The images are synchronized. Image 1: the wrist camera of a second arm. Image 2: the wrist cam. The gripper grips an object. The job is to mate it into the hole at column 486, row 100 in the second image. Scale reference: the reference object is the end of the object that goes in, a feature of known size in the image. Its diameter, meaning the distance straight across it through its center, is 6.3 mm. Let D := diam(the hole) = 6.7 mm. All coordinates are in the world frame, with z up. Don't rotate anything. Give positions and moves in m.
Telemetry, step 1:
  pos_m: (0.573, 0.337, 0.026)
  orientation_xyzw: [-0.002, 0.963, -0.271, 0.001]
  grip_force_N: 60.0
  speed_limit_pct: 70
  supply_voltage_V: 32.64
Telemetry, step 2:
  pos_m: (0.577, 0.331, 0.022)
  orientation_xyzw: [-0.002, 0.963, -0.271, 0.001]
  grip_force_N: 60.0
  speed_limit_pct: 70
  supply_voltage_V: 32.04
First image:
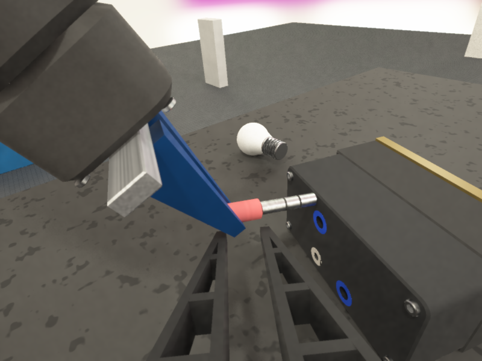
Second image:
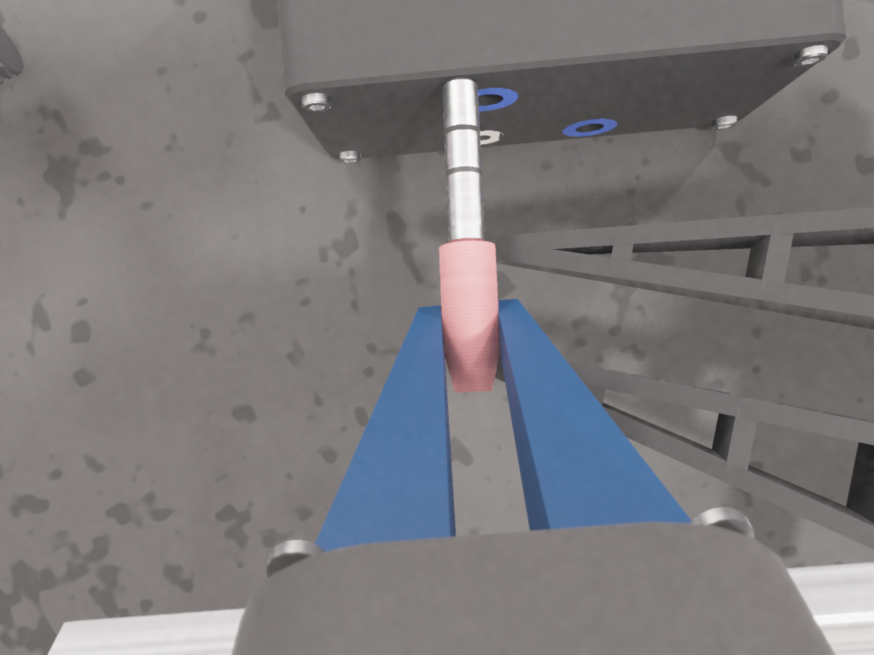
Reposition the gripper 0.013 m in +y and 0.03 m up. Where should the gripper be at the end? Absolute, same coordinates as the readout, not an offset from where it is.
(0.577, 0.344, 0.052)
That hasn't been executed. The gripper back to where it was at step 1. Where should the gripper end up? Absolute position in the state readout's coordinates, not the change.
(0.573, 0.337, 0.026)
